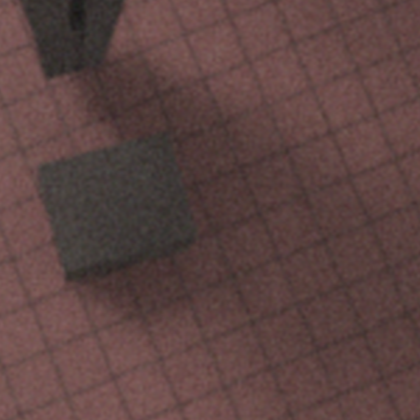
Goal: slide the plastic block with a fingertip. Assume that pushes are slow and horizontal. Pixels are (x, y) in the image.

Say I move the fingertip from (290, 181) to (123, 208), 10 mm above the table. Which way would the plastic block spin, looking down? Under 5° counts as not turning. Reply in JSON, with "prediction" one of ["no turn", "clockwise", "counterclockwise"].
{"prediction": "no turn"}
